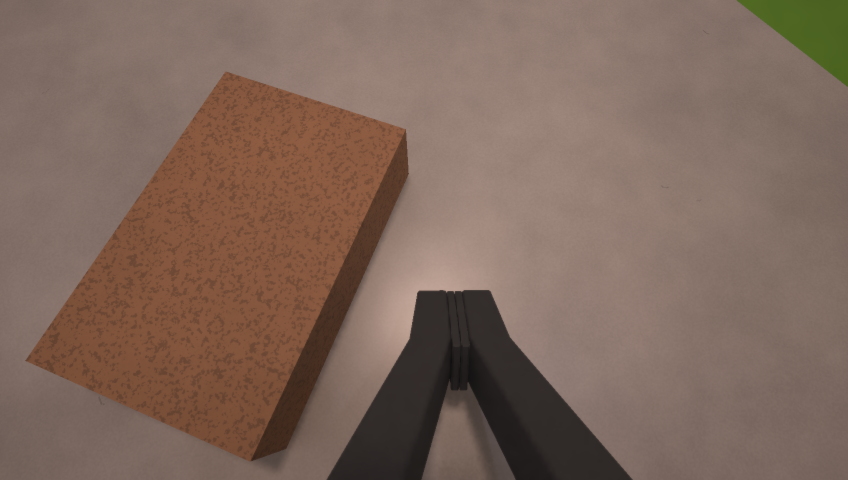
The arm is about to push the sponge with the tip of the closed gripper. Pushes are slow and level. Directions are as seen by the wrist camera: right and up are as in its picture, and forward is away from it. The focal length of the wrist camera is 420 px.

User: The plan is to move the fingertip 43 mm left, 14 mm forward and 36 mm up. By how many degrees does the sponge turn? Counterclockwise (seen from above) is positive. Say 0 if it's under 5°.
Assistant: 13

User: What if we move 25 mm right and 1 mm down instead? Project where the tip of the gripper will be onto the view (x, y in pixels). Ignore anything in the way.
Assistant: (529, 313)

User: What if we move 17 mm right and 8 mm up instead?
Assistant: (505, 286)
